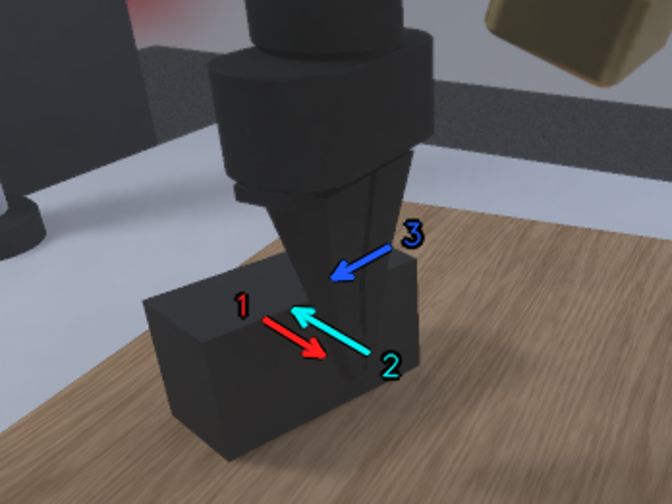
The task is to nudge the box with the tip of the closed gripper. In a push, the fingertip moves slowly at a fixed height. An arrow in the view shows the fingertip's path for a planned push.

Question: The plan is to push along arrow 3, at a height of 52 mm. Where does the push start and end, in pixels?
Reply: From (388, 247) to (334, 277)

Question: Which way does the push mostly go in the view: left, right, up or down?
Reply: left

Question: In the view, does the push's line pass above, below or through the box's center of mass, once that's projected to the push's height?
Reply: Through it

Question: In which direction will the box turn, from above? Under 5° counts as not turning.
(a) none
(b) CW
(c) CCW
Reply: a
